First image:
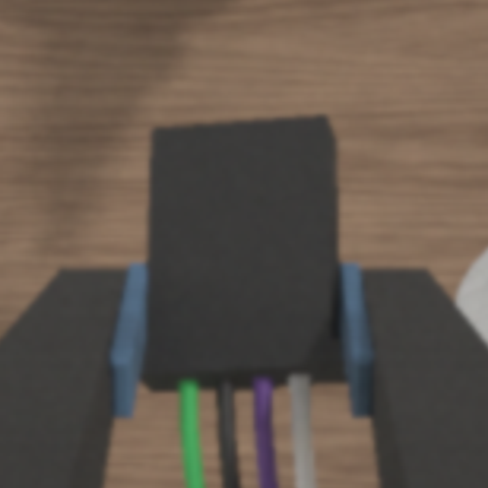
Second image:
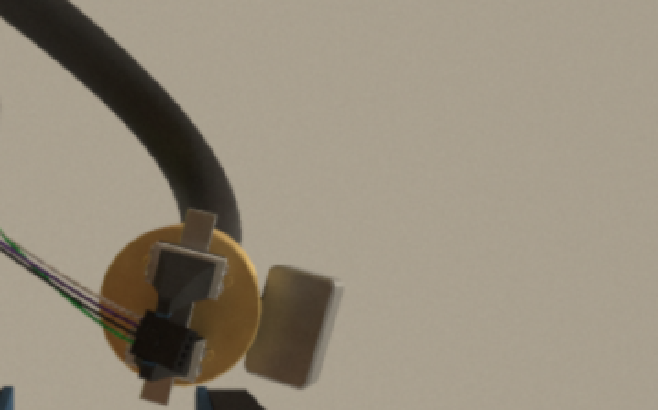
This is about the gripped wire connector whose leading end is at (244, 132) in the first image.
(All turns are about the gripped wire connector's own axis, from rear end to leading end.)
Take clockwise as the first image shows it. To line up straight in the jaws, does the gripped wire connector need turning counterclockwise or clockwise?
Clockwise
